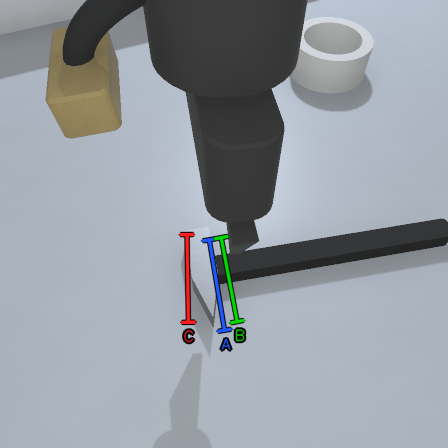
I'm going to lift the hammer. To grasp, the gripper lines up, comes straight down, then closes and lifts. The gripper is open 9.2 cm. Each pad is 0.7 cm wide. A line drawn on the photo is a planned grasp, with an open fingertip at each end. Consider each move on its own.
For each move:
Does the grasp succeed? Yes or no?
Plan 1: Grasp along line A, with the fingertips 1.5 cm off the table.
No
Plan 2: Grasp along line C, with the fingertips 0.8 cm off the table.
No
